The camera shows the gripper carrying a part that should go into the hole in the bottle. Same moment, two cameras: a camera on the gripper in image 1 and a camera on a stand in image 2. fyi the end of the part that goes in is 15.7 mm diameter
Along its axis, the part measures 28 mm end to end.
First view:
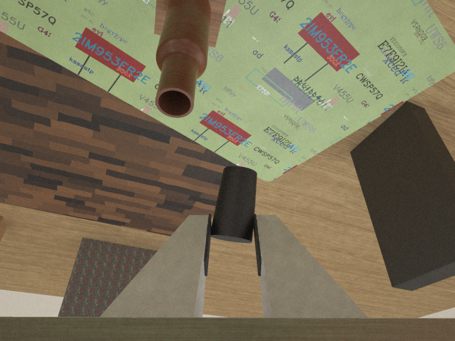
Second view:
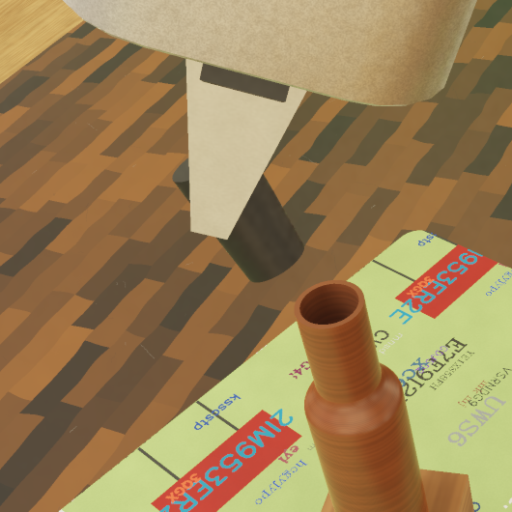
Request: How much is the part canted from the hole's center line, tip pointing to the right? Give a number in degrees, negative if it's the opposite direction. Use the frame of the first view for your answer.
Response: +6
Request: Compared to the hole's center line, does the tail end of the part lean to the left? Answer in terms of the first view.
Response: Yes
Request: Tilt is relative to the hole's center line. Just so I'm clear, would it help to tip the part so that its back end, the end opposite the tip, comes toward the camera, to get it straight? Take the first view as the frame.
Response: Yes
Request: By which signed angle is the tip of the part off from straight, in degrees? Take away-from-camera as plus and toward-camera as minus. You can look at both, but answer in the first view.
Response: -20°
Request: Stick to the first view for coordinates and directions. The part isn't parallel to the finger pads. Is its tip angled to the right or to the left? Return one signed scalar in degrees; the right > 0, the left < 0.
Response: +8
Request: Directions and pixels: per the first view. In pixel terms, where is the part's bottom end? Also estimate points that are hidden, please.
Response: [240, 172]
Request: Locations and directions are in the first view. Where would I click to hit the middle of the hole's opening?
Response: [174, 103]
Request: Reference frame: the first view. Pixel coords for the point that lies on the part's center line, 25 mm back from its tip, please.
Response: [231, 231]
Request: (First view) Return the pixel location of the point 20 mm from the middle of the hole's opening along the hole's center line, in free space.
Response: [169, 132]
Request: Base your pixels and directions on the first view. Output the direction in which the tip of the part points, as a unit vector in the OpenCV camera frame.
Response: [0.15, -0.93, 0.33]
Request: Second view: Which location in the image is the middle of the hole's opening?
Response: [329, 303]
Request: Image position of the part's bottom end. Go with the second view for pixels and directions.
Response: [276, 261]
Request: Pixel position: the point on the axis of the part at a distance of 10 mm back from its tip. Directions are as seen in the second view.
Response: [252, 225]
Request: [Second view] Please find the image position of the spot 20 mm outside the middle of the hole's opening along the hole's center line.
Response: [314, 246]
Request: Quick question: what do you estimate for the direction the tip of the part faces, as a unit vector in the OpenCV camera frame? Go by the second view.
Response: [0.45, 0.77, 0.45]
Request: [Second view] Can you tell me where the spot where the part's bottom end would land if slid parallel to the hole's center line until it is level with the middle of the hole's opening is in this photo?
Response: [314, 392]
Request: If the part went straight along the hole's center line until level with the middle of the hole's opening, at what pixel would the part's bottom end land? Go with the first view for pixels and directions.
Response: [238, 105]
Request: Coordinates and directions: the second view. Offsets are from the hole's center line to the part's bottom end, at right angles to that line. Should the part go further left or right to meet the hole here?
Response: right
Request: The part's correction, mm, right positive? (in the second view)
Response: 9.5 mm
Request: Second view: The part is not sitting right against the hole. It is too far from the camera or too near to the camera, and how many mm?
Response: Too near to the camera, by 30.3 mm.
